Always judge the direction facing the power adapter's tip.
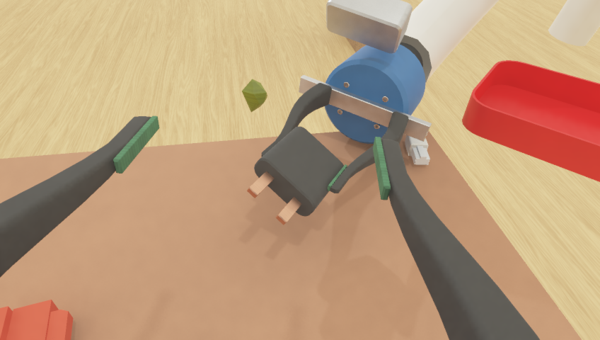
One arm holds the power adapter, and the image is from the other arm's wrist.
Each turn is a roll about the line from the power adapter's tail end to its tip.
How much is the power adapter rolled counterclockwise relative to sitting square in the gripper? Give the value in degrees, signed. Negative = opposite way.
-24
